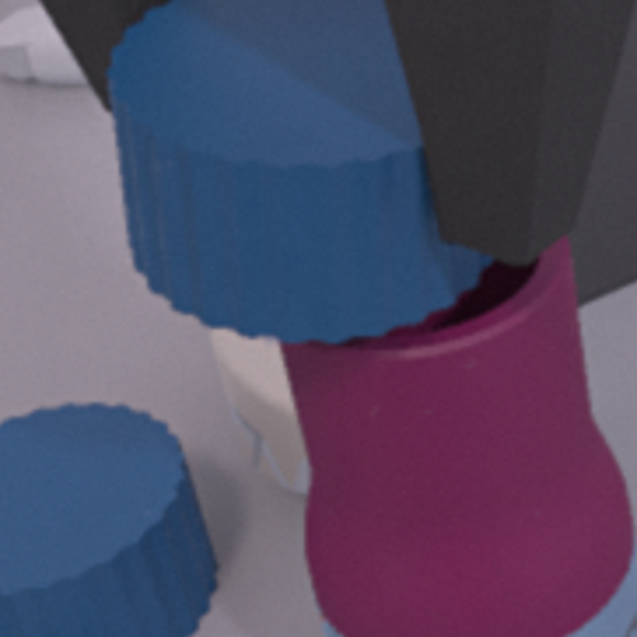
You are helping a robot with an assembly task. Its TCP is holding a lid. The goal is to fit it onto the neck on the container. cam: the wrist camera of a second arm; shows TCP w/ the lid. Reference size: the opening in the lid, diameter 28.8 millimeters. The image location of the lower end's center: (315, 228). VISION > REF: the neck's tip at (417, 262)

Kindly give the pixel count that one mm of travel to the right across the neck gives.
11.1

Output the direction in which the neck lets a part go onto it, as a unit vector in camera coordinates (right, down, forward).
[0.12, 0.82, 0.56]

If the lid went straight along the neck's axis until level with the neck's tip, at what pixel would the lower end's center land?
(327, 282)

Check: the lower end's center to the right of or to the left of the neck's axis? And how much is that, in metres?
0.0083 m left

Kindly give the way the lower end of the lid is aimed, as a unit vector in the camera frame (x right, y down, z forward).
[-0.04, 0.80, 0.60]

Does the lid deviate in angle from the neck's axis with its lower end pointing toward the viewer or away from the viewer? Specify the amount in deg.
4.7° away

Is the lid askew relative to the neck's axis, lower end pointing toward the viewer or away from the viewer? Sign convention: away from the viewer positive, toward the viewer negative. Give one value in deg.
4.7

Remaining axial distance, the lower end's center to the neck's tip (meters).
0.0057 m

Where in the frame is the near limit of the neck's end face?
(438, 344)

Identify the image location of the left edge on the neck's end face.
(272, 292)

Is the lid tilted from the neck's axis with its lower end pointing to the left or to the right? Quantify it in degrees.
8.5° left

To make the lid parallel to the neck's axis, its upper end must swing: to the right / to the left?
Left
